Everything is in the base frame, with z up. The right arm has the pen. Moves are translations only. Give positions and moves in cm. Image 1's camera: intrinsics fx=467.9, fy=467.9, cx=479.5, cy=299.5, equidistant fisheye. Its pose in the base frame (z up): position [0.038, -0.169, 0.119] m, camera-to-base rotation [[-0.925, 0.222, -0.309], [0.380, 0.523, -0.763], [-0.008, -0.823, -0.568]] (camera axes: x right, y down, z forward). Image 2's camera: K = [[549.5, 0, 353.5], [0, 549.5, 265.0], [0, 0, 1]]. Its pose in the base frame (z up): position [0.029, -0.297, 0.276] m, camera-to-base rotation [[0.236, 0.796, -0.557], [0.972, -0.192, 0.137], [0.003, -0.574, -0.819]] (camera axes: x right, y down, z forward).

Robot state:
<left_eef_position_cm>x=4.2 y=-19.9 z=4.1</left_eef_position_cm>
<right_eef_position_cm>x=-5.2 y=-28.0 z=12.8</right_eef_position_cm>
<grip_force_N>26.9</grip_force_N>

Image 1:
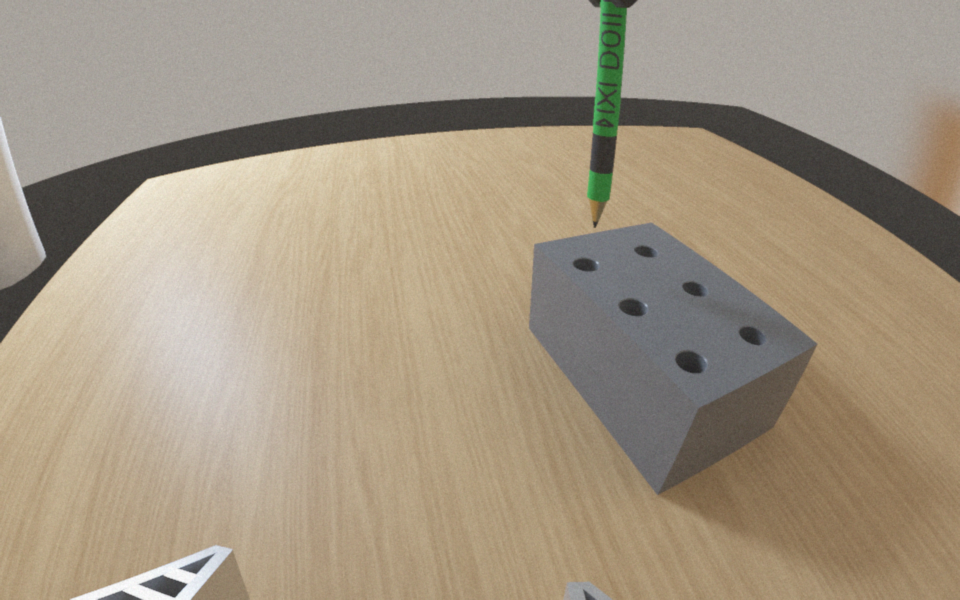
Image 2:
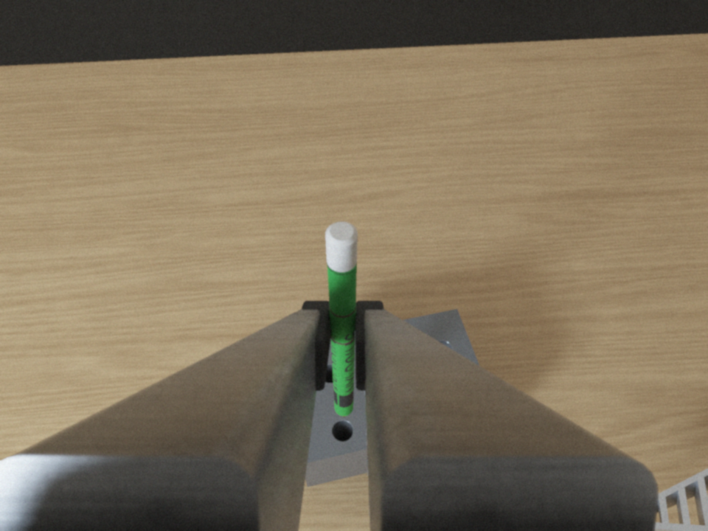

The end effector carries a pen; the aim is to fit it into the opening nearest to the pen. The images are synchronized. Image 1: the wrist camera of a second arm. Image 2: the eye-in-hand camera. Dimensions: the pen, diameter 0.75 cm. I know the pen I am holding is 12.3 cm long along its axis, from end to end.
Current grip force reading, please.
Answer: 26.9 N
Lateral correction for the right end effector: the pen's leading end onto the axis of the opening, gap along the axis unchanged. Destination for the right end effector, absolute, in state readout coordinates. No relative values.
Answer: x=-5.1 y=-28.1 z=12.8
